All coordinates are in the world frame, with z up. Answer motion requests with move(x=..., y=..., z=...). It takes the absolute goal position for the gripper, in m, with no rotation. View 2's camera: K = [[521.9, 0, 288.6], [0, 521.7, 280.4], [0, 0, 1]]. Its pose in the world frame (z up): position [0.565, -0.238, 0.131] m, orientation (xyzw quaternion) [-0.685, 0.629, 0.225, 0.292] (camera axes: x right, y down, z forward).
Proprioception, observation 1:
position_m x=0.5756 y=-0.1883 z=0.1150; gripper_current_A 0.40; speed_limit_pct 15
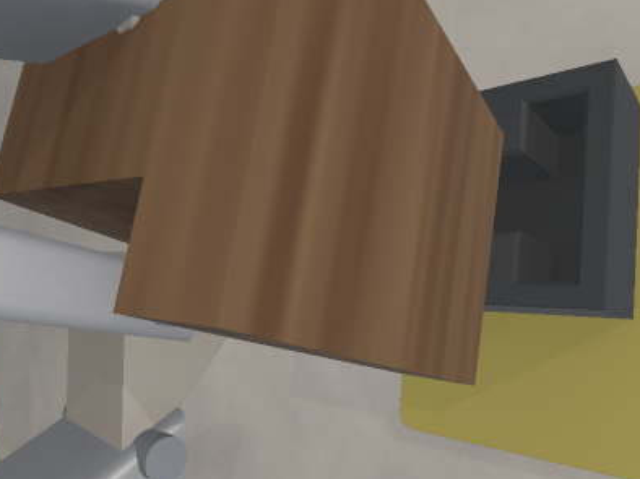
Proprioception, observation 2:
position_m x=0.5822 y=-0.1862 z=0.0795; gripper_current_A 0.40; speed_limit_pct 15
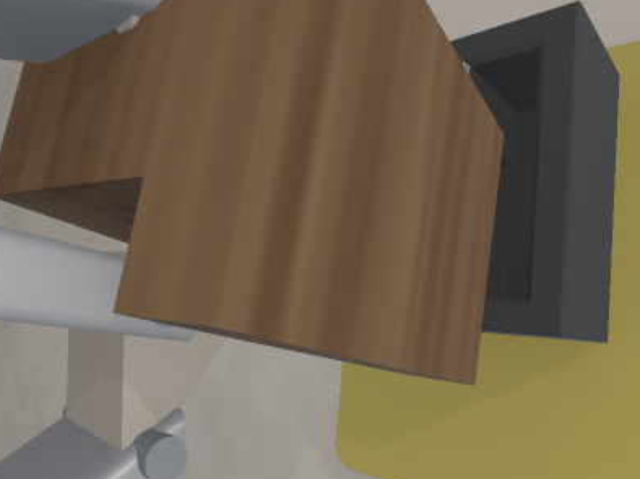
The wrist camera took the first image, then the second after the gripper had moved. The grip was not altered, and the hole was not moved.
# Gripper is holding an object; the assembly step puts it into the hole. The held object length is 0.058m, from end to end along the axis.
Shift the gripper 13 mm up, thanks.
move(x=0.5822, y=-0.1862, z=0.0925)
